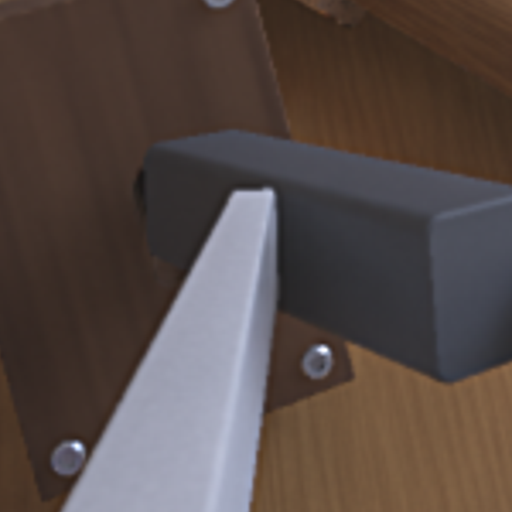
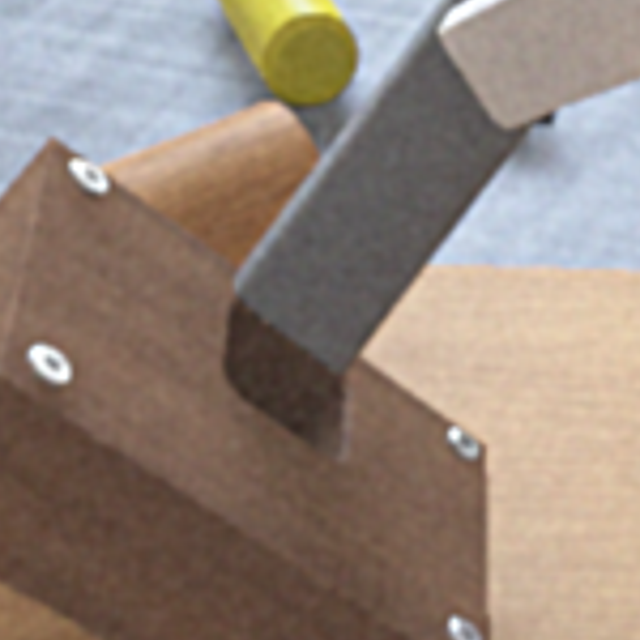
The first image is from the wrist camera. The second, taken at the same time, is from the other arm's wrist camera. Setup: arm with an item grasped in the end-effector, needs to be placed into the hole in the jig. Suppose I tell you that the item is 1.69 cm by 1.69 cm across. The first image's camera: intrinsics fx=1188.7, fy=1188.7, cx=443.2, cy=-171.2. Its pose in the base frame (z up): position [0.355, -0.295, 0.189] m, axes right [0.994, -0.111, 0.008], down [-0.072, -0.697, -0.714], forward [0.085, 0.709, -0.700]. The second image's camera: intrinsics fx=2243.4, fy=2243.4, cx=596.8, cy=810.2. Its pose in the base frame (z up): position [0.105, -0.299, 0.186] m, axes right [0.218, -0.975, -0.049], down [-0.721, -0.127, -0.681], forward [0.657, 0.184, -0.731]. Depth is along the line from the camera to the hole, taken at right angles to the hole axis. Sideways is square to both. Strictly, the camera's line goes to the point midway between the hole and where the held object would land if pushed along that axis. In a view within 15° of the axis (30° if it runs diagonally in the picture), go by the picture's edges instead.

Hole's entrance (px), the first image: (204, 211)
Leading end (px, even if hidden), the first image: (197, 191)
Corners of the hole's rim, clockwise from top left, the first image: (128, 174), (247, 135), (277, 248), (160, 290)
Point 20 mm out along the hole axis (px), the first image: (215, 252)
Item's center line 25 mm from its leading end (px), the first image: (276, 216)
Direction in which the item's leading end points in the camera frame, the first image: [-0.60, 0.11, 0.79]
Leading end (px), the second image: (288, 326)
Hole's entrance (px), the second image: (289, 380)
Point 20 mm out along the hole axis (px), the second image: (388, 282)
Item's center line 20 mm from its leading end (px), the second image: (383, 199)
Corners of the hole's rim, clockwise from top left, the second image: (235, 295), (349, 376), (344, 465), (224, 383)
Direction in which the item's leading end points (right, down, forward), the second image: [-0.63, 0.75, 0.22]
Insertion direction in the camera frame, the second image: [-0.69, 0.52, 0.51]
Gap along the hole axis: 6.5 mm
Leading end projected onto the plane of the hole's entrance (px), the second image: (256, 358)
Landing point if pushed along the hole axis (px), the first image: (194, 180)

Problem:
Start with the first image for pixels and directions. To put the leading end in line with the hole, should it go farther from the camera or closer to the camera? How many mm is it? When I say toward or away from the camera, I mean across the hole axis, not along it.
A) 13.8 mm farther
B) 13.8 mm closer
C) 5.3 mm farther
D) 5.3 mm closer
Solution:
C

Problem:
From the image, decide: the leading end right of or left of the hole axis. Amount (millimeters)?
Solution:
0.3 mm left

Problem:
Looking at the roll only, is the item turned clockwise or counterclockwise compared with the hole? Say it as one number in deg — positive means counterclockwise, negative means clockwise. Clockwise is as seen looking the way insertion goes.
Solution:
-12.8

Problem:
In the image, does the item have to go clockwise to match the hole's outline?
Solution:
No.

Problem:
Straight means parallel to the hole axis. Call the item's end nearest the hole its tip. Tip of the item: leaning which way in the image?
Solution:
Left

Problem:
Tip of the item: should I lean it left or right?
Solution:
Right.
